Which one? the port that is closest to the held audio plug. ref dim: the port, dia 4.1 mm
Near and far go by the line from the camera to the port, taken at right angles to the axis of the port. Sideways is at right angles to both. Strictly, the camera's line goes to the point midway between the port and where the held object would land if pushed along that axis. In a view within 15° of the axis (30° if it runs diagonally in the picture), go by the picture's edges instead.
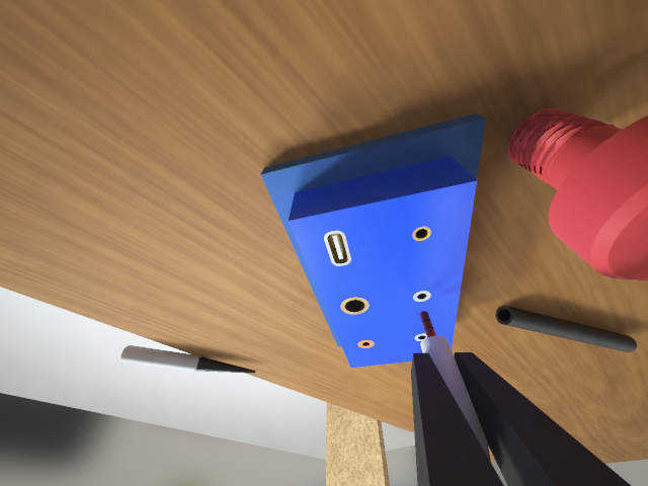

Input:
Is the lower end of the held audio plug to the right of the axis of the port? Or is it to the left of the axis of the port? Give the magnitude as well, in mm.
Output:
2 mm left
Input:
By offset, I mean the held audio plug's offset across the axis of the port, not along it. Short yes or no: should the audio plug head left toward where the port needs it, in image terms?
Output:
No
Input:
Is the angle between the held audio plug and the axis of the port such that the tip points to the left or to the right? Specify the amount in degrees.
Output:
0°
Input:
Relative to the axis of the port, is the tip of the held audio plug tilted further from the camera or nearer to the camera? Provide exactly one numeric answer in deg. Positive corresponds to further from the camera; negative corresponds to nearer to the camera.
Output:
0
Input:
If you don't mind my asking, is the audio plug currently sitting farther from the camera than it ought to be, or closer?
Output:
farther
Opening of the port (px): (421, 296)
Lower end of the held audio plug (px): (423, 312)
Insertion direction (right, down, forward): [0.01, -0.65, 0.76]
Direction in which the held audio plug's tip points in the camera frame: [0.01, -0.65, 0.76]
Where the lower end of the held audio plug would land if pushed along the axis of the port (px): (419, 300)
